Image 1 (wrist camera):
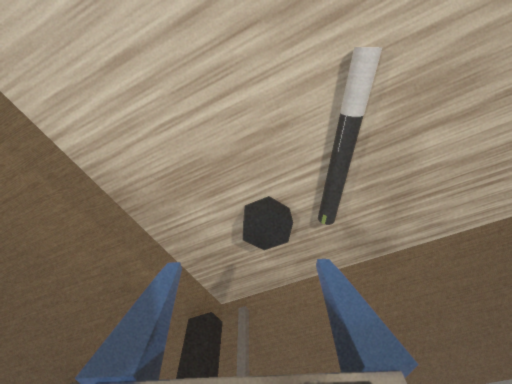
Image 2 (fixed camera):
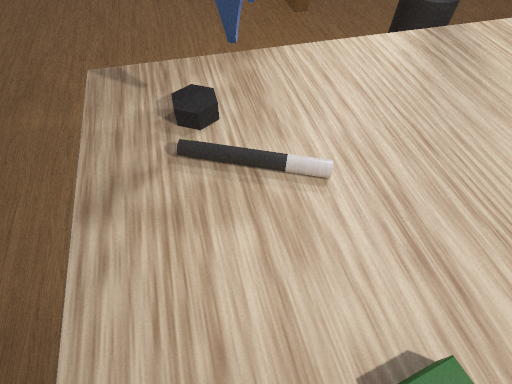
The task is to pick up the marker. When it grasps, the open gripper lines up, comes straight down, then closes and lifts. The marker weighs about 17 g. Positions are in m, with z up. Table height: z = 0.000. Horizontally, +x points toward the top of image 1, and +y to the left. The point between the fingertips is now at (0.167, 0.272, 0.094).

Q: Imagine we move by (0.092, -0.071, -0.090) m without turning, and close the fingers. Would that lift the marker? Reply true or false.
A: true

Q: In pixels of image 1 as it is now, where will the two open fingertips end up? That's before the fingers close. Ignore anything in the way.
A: (302, 49) and (412, 50)

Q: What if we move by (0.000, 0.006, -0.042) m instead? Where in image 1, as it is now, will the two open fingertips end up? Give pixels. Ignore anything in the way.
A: (186, 214) and (291, 212)

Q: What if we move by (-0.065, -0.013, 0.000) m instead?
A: (218, 326) and (321, 322)
